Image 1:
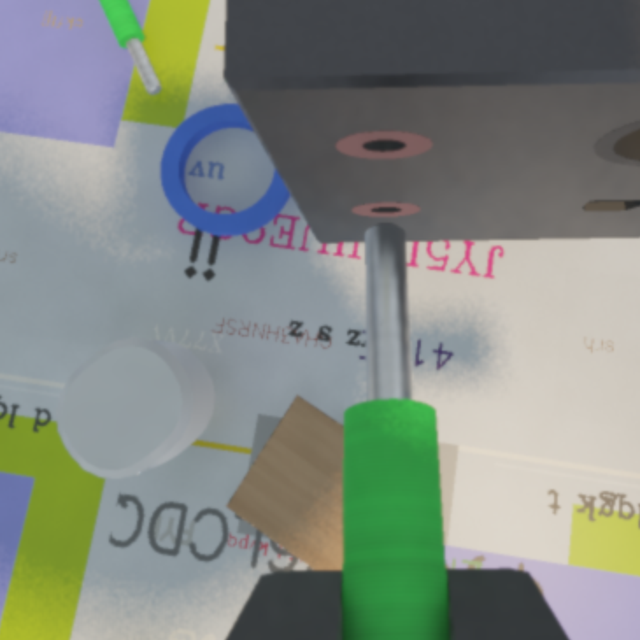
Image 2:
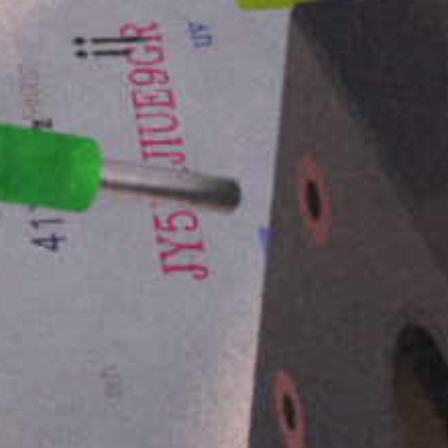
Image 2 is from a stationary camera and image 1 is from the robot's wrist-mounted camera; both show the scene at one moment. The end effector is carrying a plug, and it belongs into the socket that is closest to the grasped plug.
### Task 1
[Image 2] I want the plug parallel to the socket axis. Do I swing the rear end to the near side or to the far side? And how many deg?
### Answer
Far side, 14 degrees
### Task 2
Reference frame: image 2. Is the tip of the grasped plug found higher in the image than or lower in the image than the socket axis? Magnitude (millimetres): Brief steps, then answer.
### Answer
Tip at [234, 197], socket at [313, 200]
Gap along the axis ≈ 9.2 mm
Pushed straight in, it lands at [315, 185]
Its miss has a component of 14.7 px toward the top of the picture
Scale that way ≈ 9.22 px/mm
Offset = 14.7 / 9.22 = 1.6 mm
Answer: Higher, 1.6 mm
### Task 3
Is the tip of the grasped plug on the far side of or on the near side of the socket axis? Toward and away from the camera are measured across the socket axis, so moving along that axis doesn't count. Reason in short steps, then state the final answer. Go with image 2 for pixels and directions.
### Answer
Image 2: tip at [234, 197], socket at [313, 200]
Image 1: tip at [385, 229], socket at [384, 145]
Let g be the gap along the axis, d the offset away from image 2's camera, and s the offset downward in image 2
s ≈ -1.6 mm
In image 2 it looks 8.3 mm out along the axis: 0.95 g + 0.31 d = 8.3
In image 1 it looks 0.0 mm across the axis (right is positive): -0.74 d + 0.67 s = 0.0
Solving: g = 9.2 mm, d = -1.4 mm
Answer: Near side
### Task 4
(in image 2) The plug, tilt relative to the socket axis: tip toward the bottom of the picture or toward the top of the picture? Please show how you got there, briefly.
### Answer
Tip at [234, 197]
20 mm back along its center line: [67, 172]
If it were straight, that would be at [53, 225]
The difference has a component of 49.2 px toward the top of the picture
At about 9.64 px/mm, that's 49.2 / 9.64 = 5.1 mm
Its rear end leans asin(5.1 / 20) = 15° that way, so its tip points toward the bottom of the picture
Answer: Down
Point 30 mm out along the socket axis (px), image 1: [389, 452]
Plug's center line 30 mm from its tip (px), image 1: [394, 572]
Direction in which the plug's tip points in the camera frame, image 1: [-0.02, -0.82, 0.57]
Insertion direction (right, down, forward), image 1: [-0.02, -0.97, 0.24]
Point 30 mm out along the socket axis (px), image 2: [46, 241]
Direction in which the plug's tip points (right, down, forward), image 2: [0.88, 0.17, 0.44]
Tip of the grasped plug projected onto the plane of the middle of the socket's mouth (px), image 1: [383, 139]
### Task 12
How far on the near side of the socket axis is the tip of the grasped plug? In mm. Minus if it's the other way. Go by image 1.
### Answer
2.1
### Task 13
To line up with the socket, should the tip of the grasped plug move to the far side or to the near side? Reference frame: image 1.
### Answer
Far side
